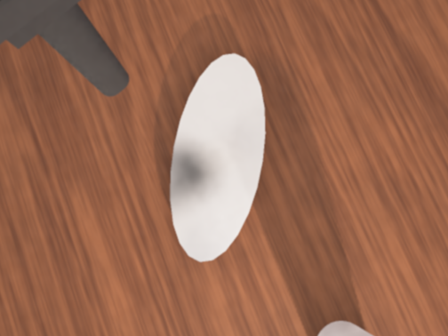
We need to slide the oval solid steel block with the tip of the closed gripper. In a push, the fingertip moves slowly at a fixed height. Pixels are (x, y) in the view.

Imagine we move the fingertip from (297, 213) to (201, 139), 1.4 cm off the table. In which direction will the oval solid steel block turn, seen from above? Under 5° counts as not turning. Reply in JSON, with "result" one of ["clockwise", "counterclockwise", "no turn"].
{"result": "no turn"}

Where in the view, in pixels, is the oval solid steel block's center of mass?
(218, 155)

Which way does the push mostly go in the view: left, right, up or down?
left
